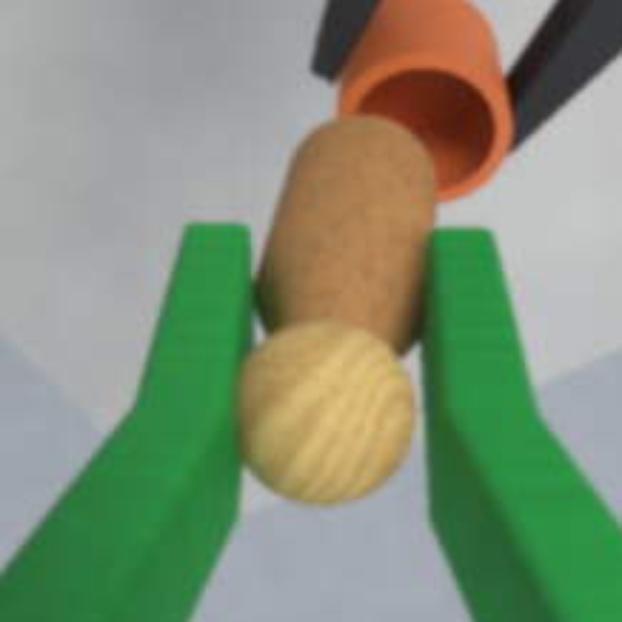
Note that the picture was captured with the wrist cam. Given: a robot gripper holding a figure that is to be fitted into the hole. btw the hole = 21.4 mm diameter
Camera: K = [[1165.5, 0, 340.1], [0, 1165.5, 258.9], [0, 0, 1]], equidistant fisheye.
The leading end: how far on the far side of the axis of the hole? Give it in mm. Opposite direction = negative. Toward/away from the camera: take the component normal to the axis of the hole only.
3
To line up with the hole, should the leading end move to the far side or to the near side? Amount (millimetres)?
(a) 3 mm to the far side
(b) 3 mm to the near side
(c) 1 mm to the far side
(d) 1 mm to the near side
b
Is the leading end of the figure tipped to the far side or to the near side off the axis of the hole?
far side
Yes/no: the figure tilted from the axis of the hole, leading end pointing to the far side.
yes
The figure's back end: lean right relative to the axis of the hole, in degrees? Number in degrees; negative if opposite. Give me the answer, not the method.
-3
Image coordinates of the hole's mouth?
(423, 132)
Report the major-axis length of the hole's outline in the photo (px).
145
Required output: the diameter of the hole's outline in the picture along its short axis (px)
125
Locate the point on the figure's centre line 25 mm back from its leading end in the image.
(347, 269)
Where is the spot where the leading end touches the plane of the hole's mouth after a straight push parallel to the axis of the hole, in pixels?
(363, 150)
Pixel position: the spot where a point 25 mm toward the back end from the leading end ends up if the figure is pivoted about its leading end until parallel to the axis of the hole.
(358, 292)
